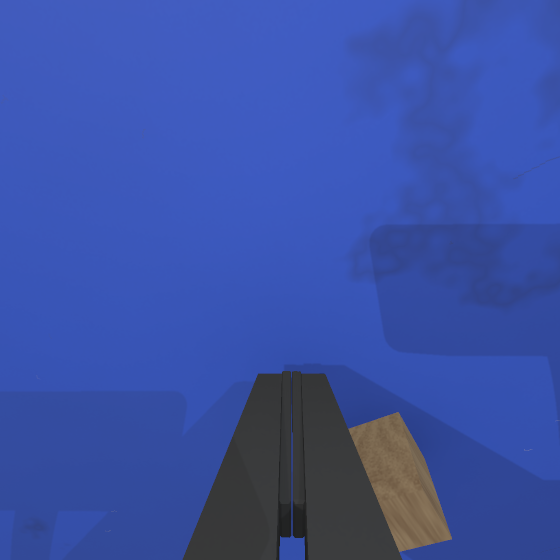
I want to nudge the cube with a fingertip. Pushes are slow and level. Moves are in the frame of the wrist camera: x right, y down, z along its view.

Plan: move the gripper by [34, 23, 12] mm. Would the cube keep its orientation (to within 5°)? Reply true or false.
false

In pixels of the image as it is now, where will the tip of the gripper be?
[407, 455]
